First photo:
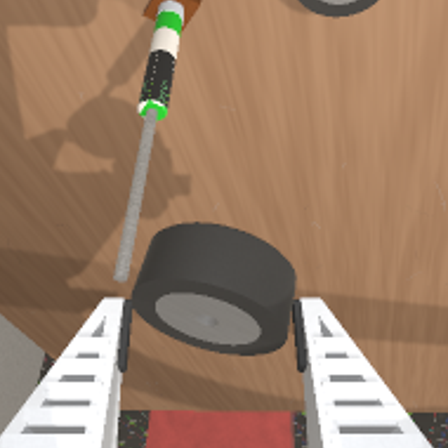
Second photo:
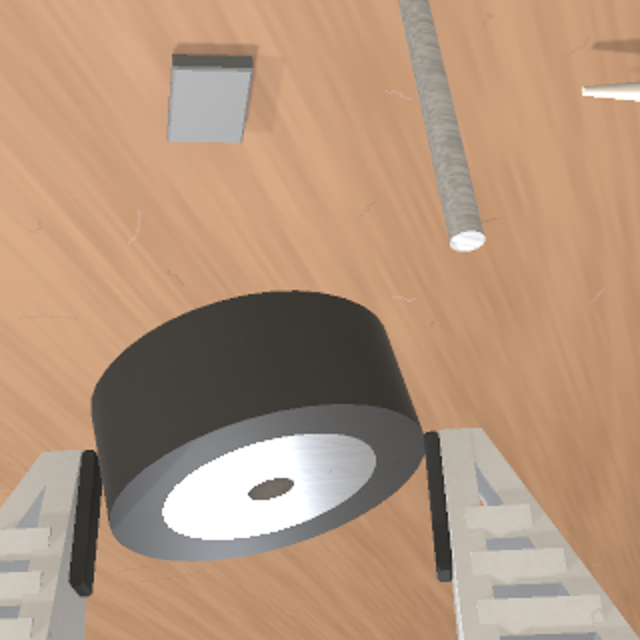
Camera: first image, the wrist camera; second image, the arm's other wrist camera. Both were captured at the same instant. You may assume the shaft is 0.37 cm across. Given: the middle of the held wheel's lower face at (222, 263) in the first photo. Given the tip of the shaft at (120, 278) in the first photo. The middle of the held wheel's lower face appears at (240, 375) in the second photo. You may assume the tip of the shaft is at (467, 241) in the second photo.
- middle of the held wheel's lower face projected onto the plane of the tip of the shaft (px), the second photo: (239, 352)
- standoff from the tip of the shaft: 3.0 mm
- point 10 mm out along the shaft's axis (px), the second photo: (486, 324)
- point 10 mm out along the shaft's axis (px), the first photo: (113, 315)
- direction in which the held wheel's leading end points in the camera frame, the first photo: [0.24, -0.73, 0.63]
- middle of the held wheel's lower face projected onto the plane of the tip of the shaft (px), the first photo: (222, 252)
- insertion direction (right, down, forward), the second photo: [-0.07, -0.76, 0.65]
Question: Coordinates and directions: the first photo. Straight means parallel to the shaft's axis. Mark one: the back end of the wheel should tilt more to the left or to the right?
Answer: right
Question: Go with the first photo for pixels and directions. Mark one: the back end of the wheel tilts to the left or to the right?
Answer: left
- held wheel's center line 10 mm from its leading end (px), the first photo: (211, 302)
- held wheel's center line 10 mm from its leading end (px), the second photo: (261, 454)
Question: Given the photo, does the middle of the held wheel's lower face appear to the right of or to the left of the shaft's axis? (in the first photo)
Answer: right
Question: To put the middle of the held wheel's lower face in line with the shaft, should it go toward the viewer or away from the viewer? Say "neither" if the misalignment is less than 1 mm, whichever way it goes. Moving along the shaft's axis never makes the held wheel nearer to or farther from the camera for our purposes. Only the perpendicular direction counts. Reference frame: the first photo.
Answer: away
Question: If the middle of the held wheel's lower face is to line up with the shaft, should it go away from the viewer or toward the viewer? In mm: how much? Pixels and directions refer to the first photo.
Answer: away, 20.3 mm
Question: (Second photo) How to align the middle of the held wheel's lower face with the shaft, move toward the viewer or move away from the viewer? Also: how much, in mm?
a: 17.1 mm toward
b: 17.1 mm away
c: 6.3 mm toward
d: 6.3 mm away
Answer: a
